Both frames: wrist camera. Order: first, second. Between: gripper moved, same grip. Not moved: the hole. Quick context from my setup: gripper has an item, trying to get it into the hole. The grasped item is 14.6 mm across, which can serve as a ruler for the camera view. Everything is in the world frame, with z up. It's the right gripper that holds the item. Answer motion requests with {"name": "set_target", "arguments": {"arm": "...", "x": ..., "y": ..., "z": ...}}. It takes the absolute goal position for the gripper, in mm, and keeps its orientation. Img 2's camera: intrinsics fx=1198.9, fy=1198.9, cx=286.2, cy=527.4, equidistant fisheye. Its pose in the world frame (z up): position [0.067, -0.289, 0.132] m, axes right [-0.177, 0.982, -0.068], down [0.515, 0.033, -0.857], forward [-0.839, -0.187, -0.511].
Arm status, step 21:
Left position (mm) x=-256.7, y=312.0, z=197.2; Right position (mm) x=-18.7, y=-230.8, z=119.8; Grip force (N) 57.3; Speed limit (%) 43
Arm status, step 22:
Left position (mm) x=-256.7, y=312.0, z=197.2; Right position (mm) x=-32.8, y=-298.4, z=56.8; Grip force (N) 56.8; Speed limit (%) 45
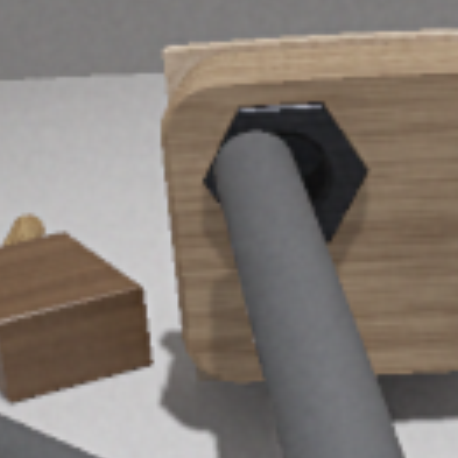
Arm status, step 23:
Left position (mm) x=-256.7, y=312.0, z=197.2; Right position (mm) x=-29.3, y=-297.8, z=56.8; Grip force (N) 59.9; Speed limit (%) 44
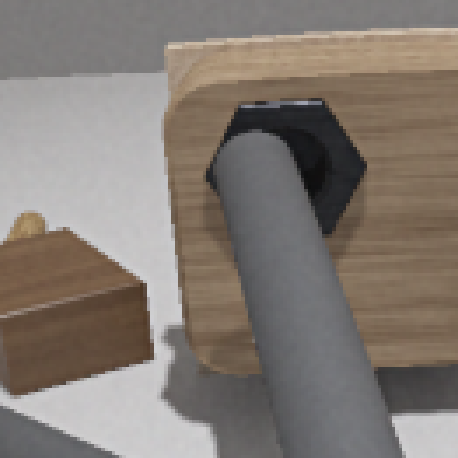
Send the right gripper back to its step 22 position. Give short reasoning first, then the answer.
Now at x=-29.3, y=-297.8, z=56.8
Move by x=-3.5, y=-0.6, z=0.0
x: -29.3 - 3.5 = -32.8
y: -297.8 - 0.6 = -298.4
z: 56.8 + 0.0 = 56.8
So: {"name": "set_target", "arguments": {"arm": "right", "x": -32.8, "y": -298.4, "z": 56.8}}

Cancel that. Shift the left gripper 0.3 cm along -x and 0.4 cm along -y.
{"name": "set_target", "arguments": {"arm": "left", "x": -259.7, "y": 308.0, "z": 197.2}}
